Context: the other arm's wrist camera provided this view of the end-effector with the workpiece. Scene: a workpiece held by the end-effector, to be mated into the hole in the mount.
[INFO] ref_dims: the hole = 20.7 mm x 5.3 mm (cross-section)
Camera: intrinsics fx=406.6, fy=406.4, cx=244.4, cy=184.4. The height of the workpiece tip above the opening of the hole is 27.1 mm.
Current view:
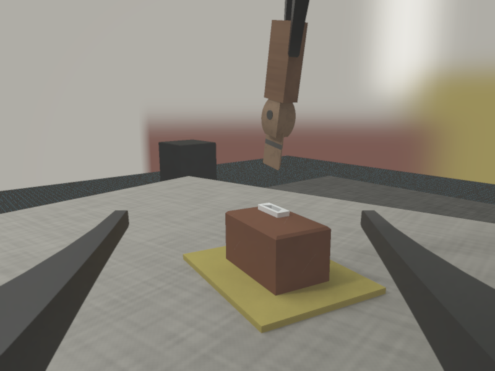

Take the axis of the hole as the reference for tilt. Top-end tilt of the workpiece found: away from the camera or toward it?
The top end is tilted 8.7° toward the camera.
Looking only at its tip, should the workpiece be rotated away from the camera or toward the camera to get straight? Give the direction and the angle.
Toward the camera, 8.7°
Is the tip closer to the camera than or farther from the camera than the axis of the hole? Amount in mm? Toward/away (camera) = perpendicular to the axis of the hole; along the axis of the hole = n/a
Unclear from this view: somewhere between 1 mm closer and 10 mm farther. A closer look or another angle would help.
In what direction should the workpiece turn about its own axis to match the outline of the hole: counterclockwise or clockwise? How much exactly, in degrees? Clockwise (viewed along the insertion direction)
clockwise, 6.1 degrees
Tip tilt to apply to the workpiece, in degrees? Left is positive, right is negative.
-6.0°
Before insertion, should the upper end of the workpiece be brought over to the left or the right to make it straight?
left
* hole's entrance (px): [273, 207]
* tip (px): [272, 166]
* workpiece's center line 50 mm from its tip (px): [281, 88]
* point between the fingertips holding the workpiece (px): [289, 55]
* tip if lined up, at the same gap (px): [273, 166]
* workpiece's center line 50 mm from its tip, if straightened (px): [273, 87]
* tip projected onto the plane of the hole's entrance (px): [272, 206]
